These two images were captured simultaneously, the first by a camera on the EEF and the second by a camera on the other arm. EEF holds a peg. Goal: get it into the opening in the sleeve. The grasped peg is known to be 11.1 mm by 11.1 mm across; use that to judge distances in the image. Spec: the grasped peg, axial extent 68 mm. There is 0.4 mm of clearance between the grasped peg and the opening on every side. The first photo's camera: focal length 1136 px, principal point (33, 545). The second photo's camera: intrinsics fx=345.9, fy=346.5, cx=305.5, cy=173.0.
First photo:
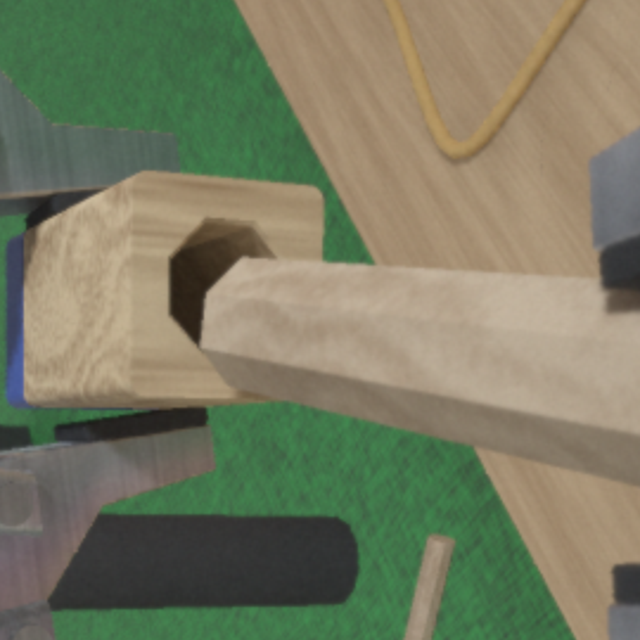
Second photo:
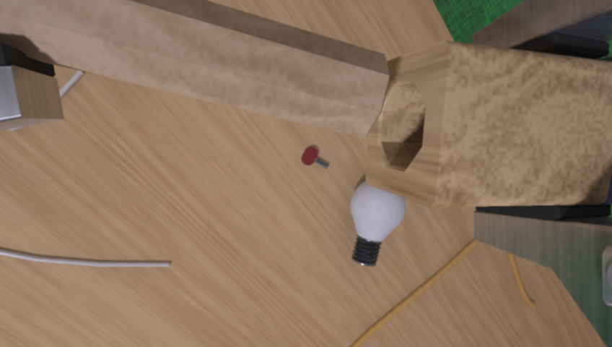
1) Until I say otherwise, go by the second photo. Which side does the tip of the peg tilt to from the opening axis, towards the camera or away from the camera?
towards
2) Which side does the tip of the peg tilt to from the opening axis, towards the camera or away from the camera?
towards
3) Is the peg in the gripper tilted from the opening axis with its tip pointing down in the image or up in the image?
down
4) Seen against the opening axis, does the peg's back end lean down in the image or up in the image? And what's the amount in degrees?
up, 10 deg
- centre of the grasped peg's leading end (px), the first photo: (255, 323)
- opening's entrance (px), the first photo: (229, 289)
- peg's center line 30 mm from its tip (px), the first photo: (516, 363)
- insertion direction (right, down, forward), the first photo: [-0.35, -0.08, 0.93]
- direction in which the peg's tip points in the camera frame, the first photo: [-0.40, -0.26, 0.88]
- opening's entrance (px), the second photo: (398, 126)
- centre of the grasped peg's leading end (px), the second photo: (369, 98)
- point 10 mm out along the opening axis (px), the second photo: (333, 122)
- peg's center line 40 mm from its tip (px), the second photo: (47, 11)
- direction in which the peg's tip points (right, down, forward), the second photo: [0.95, 0.20, 0.22]
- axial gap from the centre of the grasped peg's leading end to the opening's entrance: 4.9 mm
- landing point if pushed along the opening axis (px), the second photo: (401, 100)
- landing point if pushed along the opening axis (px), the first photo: (226, 329)
